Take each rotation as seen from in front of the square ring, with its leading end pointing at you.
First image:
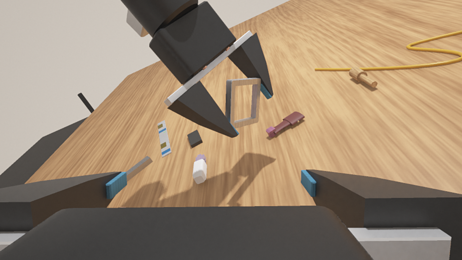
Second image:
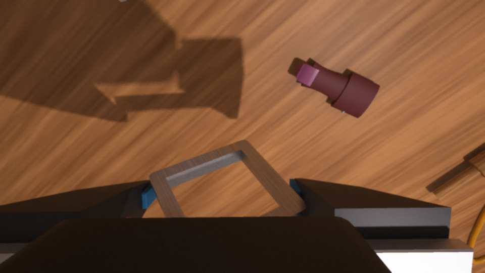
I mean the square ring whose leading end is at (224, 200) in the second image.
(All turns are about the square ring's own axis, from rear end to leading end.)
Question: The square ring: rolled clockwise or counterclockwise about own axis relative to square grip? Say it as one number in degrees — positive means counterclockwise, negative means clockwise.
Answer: -30

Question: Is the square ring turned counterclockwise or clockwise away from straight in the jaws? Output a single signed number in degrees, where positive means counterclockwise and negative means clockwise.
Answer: -30
